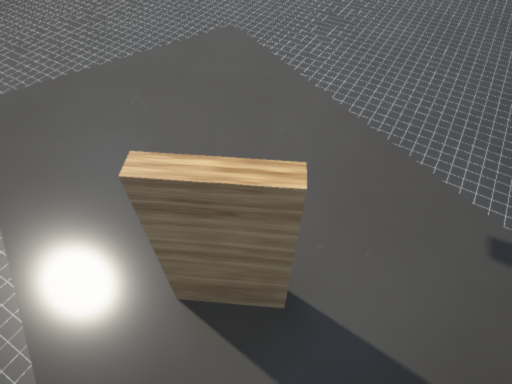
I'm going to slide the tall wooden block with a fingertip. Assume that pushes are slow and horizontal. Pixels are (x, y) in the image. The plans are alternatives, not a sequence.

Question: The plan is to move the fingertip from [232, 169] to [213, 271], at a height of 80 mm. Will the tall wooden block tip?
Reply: Yes.

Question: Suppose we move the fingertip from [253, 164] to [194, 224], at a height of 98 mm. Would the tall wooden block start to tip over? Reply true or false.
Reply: true
